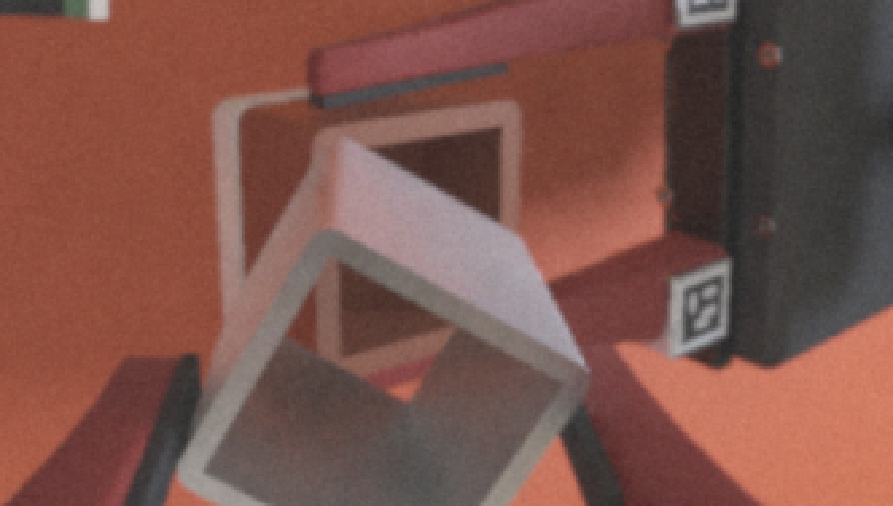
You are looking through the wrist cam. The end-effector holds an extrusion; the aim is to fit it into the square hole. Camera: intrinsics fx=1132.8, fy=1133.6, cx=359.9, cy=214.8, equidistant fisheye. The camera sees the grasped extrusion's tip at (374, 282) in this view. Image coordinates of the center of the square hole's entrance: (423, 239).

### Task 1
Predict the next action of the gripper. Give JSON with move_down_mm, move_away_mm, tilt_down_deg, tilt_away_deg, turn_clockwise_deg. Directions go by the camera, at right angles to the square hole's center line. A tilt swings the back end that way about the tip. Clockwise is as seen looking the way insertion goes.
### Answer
{"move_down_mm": -8.3, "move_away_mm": 14.9, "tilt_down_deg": -15, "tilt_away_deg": 32, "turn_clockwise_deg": -31}

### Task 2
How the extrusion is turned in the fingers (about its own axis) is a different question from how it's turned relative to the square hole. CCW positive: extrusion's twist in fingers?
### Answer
-31°

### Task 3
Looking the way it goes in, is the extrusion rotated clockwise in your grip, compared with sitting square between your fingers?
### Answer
Yes

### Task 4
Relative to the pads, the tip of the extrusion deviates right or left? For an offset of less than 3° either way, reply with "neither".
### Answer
neither

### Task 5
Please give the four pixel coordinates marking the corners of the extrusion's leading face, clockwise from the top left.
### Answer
(332, 129), (530, 242), (413, 423), (221, 321)

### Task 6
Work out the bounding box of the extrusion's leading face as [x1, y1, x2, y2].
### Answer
[221, 129, 530, 423]

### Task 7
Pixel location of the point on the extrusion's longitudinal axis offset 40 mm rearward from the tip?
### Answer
(379, 406)

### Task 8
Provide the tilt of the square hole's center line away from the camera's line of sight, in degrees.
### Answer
41°

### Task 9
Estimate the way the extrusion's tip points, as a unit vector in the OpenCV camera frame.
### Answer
[0.00, -0.25, 0.97]

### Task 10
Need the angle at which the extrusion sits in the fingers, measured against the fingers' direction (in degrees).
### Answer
0°

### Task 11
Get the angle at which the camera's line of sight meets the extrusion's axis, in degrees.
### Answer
18°

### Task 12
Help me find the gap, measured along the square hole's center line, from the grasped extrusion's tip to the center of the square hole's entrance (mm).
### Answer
11.3 mm

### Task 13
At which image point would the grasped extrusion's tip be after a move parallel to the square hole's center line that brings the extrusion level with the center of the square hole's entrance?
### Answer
(327, 261)

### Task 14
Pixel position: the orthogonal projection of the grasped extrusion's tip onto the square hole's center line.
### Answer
(473, 258)
